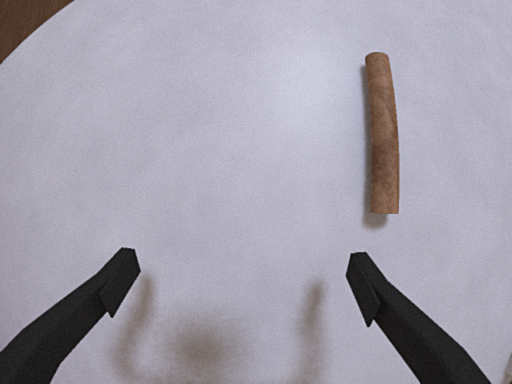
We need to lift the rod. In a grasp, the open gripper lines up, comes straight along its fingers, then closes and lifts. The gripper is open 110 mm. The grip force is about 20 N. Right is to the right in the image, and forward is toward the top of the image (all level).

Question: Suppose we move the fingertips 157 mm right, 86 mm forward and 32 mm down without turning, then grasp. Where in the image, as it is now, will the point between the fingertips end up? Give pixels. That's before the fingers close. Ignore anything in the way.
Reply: (441, 134)

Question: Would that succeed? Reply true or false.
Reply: false

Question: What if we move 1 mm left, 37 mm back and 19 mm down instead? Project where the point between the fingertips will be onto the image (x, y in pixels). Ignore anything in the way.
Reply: (240, 319)

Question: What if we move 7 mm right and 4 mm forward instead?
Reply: (253, 258)

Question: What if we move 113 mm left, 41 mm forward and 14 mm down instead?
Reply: (77, 187)

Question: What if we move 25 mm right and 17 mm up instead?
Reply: (295, 275)

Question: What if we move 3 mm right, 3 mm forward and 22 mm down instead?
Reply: (247, 252)
